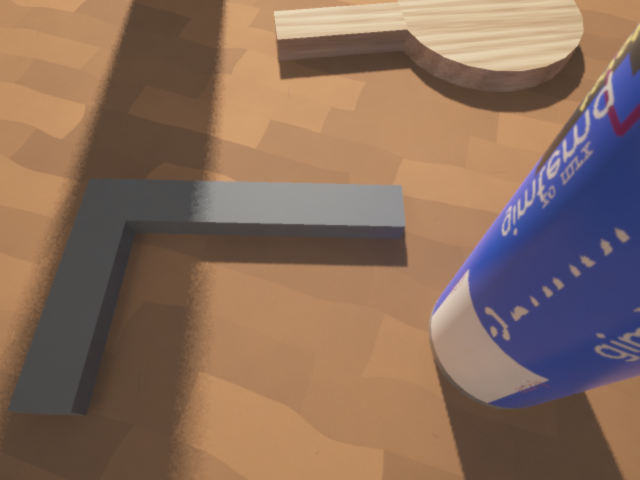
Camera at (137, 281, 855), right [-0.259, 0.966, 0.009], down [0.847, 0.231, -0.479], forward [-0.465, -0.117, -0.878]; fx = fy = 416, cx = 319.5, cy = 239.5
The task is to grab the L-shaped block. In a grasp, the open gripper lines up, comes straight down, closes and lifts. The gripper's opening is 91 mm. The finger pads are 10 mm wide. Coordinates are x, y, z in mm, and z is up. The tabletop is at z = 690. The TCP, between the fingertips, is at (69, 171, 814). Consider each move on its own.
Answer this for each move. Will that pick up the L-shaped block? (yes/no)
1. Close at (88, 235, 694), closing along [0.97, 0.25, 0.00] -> no
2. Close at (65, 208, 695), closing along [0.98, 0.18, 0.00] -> yes
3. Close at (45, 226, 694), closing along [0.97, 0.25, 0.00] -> yes
